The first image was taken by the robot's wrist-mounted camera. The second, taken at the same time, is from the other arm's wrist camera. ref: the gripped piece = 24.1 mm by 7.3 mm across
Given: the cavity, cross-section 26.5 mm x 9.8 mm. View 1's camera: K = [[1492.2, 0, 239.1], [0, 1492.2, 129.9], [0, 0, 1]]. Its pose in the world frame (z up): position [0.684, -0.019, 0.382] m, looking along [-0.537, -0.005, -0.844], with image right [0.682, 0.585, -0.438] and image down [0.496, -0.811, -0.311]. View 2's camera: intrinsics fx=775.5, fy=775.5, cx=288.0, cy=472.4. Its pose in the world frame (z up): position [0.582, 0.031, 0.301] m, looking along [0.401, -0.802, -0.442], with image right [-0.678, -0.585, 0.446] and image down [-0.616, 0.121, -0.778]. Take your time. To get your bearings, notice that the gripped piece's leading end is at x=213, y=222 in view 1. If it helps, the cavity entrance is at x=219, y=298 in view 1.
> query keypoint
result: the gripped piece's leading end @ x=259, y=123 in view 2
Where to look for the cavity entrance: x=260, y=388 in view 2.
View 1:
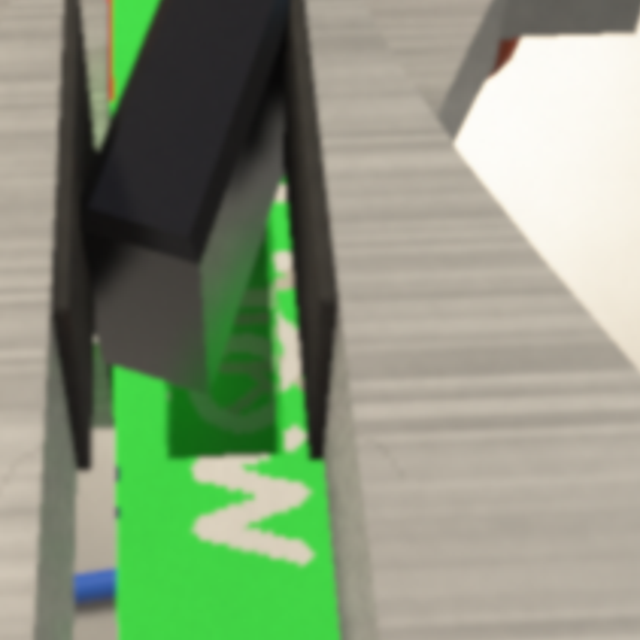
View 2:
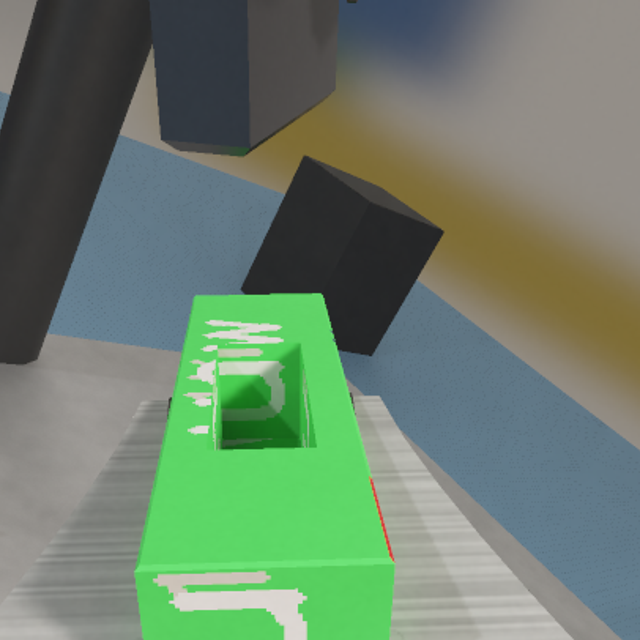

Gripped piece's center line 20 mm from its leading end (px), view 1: x=208, y=83
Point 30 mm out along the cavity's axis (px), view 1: x=221, y=188
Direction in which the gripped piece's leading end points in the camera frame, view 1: [0.00, 0.45, 0.89]
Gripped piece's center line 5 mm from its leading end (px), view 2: x=258, y=59
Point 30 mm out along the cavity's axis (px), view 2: x=251, y=57
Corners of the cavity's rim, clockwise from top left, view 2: x=217, y=344, x=300, y=342, x=317, y=447, x=206, y=450
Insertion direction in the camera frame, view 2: [0.01, 0.87, 0.50]
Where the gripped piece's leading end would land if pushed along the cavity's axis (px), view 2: x=265, y=385
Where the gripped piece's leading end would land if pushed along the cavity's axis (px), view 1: x=213, y=307
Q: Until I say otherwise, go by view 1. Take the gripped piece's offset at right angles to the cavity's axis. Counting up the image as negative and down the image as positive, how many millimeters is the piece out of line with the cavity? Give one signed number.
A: +1 mm
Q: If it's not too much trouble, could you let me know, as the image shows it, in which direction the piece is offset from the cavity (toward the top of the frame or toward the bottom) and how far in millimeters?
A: Toward the bottom of the frame, 1 mm
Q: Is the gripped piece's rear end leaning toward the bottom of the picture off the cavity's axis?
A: No
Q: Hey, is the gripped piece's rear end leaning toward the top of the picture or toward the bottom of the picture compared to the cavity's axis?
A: Up
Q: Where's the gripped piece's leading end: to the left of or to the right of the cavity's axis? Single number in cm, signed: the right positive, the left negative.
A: 0.0
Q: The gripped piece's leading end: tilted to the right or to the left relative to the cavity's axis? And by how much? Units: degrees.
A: Right, 1 degree
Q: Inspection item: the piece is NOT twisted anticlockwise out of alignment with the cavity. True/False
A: True
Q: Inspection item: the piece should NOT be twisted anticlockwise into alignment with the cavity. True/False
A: False
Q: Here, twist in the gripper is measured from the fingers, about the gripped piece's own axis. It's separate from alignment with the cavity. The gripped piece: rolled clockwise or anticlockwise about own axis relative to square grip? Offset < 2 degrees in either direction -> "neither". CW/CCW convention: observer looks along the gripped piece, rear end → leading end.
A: Clockwise
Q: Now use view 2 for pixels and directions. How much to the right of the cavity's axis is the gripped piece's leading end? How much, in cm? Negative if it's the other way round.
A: 0.1
